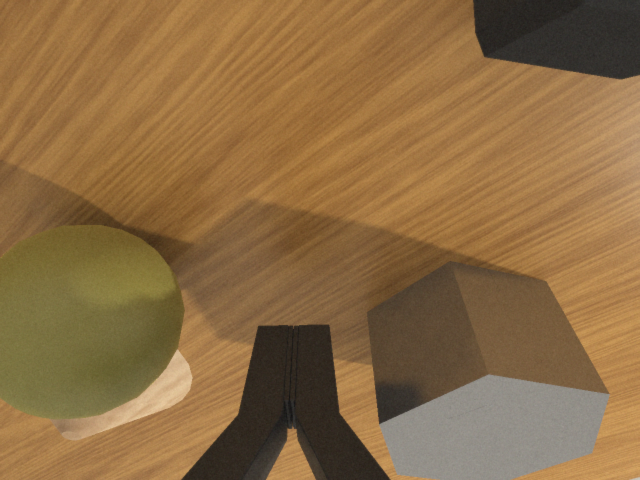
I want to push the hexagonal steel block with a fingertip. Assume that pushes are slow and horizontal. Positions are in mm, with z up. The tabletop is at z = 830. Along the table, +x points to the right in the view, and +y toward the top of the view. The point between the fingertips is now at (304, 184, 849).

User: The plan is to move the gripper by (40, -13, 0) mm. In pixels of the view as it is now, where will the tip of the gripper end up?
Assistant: (419, 365)

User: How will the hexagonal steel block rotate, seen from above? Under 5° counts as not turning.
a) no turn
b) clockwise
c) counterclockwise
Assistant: a

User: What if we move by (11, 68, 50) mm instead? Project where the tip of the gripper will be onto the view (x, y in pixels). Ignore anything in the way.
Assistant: (352, 328)

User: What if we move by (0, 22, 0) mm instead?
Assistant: (292, 291)

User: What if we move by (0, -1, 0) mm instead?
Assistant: (295, 341)

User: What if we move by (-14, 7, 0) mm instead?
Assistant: (247, 325)

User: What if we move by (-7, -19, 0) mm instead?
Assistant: (276, 376)
